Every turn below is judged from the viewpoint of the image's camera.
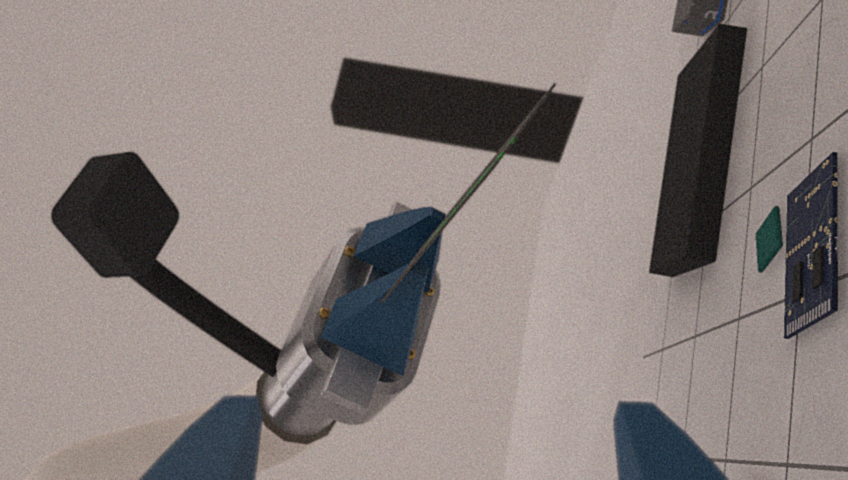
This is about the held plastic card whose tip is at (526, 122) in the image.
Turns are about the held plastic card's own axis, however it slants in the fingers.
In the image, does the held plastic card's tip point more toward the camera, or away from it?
toward
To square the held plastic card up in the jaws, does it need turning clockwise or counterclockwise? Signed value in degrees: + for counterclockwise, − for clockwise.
14.6
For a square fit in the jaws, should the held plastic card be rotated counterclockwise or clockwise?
counterclockwise
